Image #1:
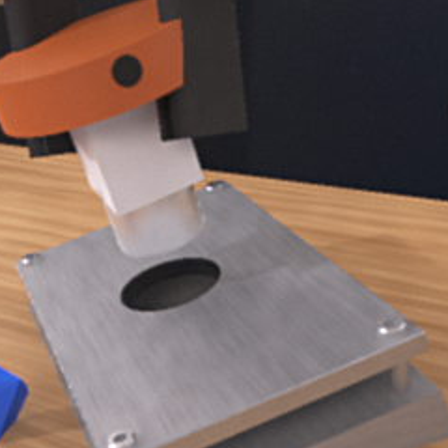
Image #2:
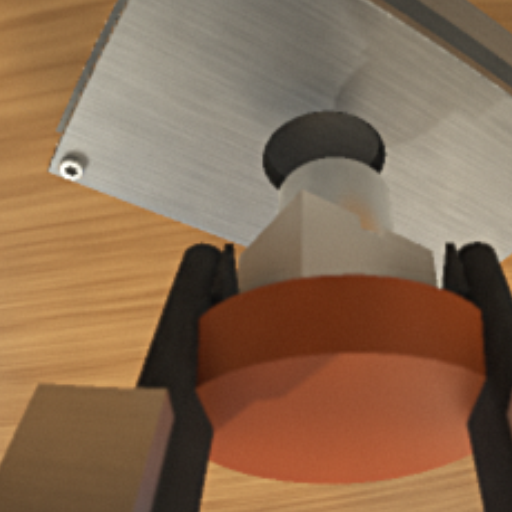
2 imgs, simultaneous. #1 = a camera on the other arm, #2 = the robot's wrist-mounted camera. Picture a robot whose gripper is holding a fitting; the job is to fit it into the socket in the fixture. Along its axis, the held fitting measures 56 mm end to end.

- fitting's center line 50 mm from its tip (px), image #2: (341, 403)
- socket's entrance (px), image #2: (324, 160)
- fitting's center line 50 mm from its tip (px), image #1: (99, 59)
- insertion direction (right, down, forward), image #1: [0.27, 0.81, 0.53]
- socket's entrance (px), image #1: (170, 283)
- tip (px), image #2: (333, 196)
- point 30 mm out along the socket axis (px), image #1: (140, 187)
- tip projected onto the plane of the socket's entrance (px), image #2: (329, 153)
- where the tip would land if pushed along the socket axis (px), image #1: (177, 280)
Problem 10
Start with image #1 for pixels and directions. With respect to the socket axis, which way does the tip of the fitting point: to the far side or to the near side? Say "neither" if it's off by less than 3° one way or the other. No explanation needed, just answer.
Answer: neither
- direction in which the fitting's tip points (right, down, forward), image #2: [-0.04, -0.78, 0.62]
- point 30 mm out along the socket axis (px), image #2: (334, 256)
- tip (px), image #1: (163, 236)
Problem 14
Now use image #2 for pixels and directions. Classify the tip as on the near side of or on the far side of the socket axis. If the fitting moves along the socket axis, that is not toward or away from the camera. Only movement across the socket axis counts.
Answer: near side
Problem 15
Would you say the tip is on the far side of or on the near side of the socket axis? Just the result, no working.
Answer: near side
